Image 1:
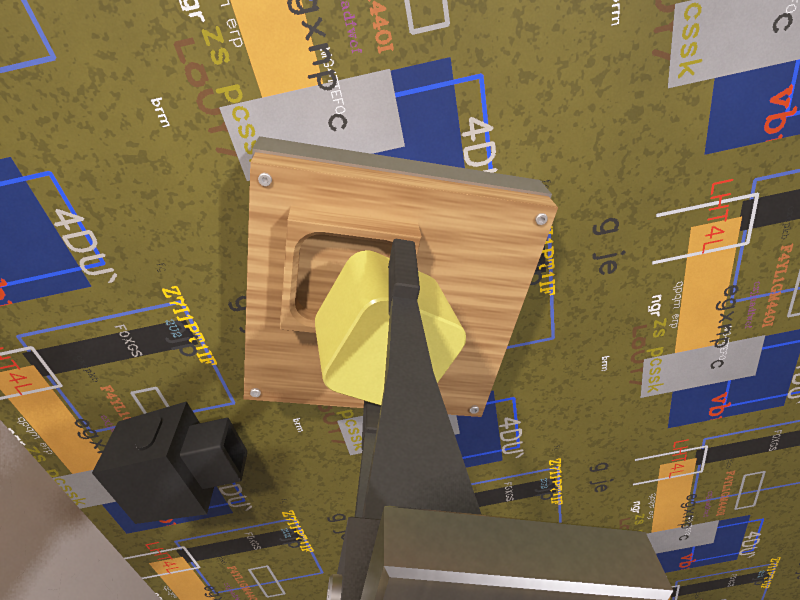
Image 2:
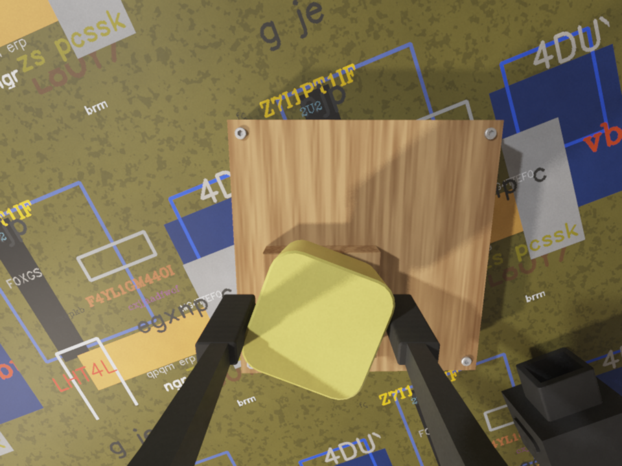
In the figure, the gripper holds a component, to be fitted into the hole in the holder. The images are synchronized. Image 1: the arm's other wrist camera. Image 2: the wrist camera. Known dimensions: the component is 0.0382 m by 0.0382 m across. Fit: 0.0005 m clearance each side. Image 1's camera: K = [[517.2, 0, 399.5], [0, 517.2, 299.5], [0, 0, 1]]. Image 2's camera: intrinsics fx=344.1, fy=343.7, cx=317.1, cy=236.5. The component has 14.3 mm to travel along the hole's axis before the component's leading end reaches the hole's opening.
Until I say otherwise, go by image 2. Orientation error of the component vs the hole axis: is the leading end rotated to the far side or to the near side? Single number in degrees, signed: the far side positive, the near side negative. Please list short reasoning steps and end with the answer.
If it were straight, the component would be seen about 23° from end-on
It's seen about 15° from end-on
Its back end leans 23 - 15 = 8° to the near side, so its leading end points to the far side
Final answer: 8

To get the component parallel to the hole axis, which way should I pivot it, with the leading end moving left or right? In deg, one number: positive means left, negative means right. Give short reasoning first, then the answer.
Leading end at (319, 297)
30 mm back along its center line: (317, 324)
If it were straight, that would be at (321, 336)
The difference has a component of 3.1 px left
At about 3.34 px/mm, that's 3.1 / 3.34 = 0.9 mm
Its back end leans asin(0.9 / 30) = 2° that way, so its leading end points right
Final answer: 2

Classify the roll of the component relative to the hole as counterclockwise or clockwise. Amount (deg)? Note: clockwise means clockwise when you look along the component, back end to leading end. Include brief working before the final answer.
Across its leading end, its midline runs from (274, 280) to (363, 314)
Matched to the hole, that would run from (271, 297) to (366, 297)
So it's rolled about 21° clockwise
Final answer: 21 degrees clockwise

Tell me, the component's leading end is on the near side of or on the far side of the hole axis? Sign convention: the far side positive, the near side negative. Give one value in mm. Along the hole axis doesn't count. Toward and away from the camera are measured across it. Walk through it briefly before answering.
Image 2: leading end at (319, 297), hole at (321, 308)
Image 1: leading end at (377, 305), hole at (347, 285)
Let g be the gap along the axis, d the offset away from image 2's camera, and s the offset to the right in image 2
s ≈ -0.8 mm
In image 2 it looks -4.1 mm out along the axis: 0.42 g + 0.91 d + 0.01 s = -4.1
In image 1 it looks 7.2 mm out along the axis: 0.52 g - 0.04 d + 0.85 s = 7.2
Solving: g = 14.3 mm, d = -11.1 mm
Final answer: -11.1

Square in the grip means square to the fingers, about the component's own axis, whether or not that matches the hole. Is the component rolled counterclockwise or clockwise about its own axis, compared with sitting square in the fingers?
Clockwise

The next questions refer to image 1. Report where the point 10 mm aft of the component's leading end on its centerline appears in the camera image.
(382, 320)

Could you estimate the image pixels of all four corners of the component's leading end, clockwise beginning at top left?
(357, 245), (443, 283), (394, 357), (310, 327)

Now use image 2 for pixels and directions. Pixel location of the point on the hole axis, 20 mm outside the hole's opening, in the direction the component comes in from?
(323, 330)

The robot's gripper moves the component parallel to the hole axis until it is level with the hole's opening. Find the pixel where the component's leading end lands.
(318, 284)

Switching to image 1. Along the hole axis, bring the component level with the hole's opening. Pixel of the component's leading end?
(375, 285)

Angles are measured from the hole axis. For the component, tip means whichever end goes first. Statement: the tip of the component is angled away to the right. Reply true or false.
false
